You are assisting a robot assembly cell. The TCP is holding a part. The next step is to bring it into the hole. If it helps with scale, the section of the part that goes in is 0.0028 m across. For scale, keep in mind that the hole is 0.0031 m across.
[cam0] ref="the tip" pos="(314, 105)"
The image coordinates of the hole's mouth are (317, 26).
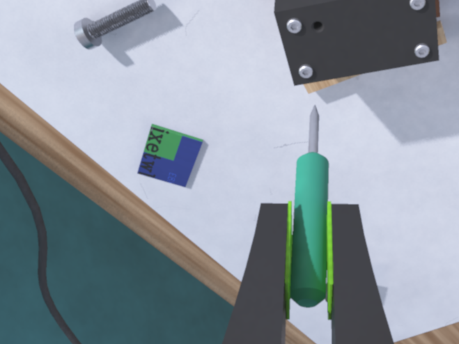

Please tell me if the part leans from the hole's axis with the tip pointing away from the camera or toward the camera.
toward
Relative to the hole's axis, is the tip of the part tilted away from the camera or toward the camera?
toward
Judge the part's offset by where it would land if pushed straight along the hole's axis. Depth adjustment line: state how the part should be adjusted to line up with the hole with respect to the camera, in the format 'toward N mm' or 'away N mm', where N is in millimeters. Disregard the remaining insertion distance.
toward 2.0 mm
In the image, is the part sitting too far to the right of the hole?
No
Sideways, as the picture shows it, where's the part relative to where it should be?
Too far left
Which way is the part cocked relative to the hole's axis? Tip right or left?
right
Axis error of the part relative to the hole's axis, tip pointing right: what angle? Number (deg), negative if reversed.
2
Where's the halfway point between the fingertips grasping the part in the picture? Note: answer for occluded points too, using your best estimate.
(309, 219)
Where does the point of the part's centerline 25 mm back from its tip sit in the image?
(312, 174)
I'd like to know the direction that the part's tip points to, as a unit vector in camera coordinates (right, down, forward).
[0.03, -0.86, 0.51]
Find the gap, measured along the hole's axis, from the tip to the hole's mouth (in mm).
38.4 mm
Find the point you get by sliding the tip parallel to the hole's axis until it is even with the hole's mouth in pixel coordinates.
(315, 32)
